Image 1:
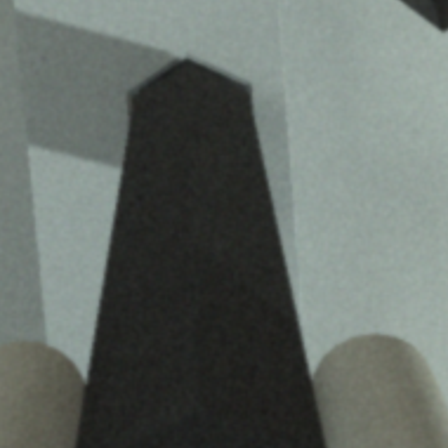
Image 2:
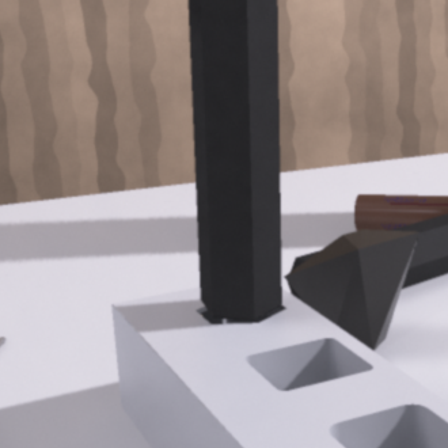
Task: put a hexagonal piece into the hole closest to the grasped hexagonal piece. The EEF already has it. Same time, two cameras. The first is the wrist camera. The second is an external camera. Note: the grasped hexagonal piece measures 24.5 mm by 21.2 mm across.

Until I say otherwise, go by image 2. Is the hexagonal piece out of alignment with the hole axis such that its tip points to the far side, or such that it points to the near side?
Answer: far side

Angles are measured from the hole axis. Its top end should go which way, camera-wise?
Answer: Away from the camera.

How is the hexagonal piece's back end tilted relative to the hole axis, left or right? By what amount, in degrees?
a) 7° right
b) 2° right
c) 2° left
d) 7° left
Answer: b

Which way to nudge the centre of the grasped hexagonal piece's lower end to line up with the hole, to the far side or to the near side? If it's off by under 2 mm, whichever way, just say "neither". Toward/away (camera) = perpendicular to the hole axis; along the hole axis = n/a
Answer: neither

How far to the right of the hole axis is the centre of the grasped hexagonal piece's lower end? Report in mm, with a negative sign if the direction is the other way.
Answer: 0
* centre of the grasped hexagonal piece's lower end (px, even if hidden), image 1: [192, 124]
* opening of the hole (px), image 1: [191, 123]
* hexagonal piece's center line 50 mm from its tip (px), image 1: [194, 229]
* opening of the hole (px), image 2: [241, 309]
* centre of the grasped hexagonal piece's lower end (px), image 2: [241, 304]
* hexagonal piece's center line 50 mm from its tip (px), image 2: [236, 142]
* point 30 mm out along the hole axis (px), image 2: [234, 211]
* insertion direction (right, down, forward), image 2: [0.03, 0.97, 0.23]
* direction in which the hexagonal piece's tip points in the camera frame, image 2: [-0.02, 0.95, 0.32]
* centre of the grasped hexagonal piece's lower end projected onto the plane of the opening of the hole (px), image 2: [241, 309]
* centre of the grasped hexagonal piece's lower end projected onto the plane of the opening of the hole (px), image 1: [192, 123]

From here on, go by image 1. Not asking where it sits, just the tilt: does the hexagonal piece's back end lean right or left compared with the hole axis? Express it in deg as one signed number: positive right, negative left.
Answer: 0
